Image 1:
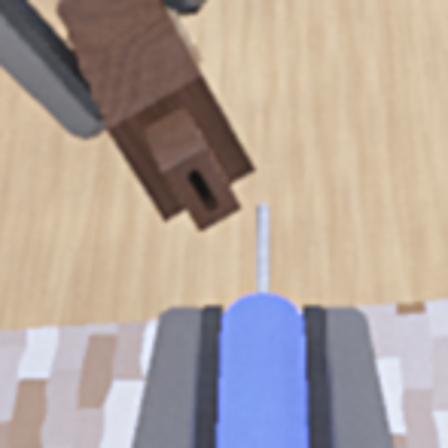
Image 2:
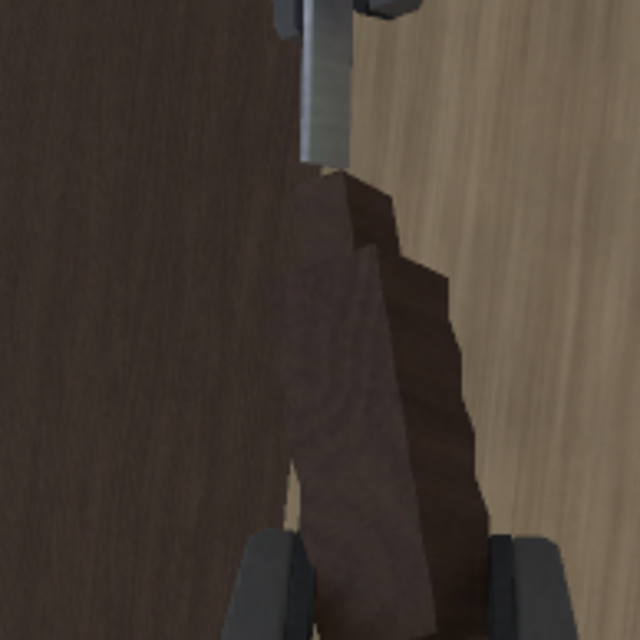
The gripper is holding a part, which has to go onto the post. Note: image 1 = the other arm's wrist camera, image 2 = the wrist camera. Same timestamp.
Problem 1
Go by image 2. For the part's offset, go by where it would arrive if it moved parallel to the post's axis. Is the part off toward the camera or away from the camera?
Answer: toward the camera

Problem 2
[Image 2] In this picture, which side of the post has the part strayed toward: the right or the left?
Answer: It has strayed toward the right.

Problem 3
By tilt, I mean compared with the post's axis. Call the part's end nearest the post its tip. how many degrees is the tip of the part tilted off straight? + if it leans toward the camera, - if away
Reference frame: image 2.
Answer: -13°

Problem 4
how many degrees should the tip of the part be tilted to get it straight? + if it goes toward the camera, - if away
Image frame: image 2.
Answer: +13°

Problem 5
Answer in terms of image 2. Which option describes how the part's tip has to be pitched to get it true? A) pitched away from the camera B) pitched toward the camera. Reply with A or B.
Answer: B

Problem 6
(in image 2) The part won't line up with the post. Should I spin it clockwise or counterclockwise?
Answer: Spin it 25° counterclockwise.

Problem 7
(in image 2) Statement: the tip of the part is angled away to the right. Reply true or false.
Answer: false

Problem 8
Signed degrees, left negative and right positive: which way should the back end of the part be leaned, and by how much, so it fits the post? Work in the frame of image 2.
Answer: -10°

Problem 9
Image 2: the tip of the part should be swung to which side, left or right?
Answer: right

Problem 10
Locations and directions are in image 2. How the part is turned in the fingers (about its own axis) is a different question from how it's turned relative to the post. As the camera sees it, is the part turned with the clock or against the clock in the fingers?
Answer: against
